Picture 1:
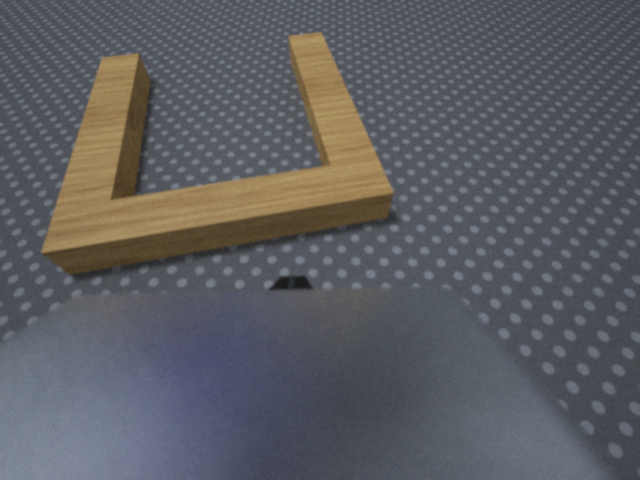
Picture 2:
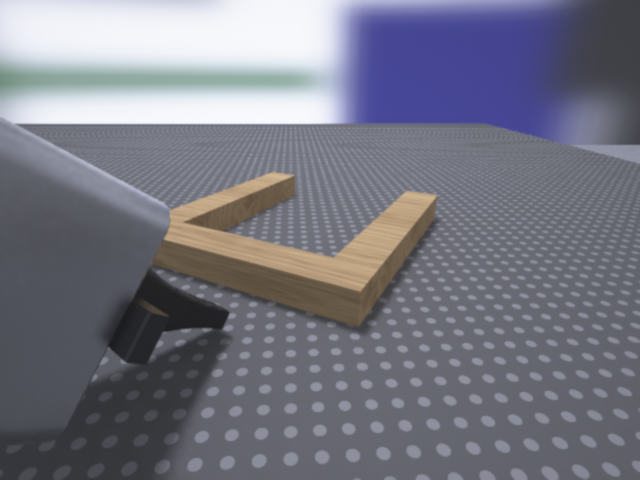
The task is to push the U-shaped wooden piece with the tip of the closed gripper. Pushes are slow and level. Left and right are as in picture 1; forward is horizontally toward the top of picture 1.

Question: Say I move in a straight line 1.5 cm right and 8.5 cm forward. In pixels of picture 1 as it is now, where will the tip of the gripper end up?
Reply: [327, 146]

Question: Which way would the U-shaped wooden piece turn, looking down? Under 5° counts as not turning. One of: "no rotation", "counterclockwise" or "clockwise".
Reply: counterclockwise
